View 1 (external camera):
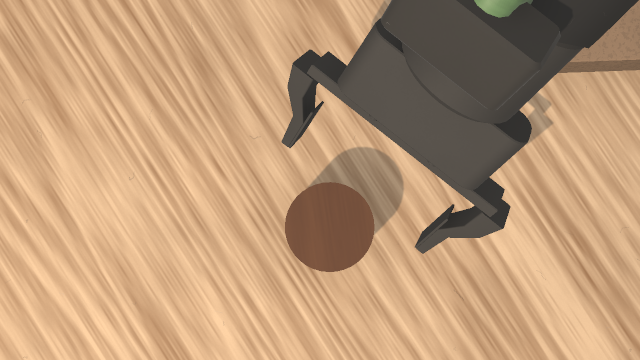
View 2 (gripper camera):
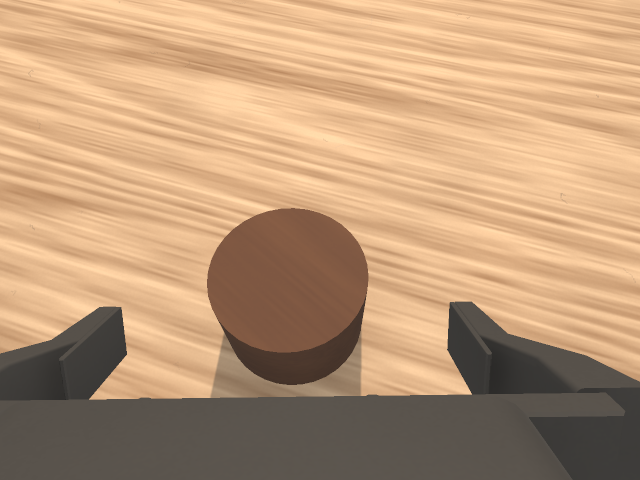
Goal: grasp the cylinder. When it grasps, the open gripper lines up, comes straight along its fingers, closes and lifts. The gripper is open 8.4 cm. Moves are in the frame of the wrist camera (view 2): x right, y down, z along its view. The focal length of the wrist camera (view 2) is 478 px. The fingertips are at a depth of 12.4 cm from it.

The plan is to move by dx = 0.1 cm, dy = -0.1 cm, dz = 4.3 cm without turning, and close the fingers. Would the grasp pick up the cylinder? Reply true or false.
true

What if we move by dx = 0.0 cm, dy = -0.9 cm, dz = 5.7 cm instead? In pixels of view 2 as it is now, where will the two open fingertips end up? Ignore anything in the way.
(186, 277) and (407, 274)

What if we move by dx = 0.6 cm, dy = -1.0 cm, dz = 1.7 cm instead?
(169, 284) and (454, 280)

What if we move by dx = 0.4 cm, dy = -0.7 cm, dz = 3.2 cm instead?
(177, 290) and (433, 286)

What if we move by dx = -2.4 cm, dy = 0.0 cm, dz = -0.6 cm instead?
(17, 335) and (356, 330)

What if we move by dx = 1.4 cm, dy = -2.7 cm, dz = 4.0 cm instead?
(213, 230) and (458, 226)

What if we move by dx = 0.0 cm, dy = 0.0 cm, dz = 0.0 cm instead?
(124, 329) and (448, 325)

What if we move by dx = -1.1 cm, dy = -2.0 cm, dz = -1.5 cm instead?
(52, 256) and (419, 250)

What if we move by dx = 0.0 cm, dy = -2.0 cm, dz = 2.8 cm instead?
(160, 250) and (424, 246)
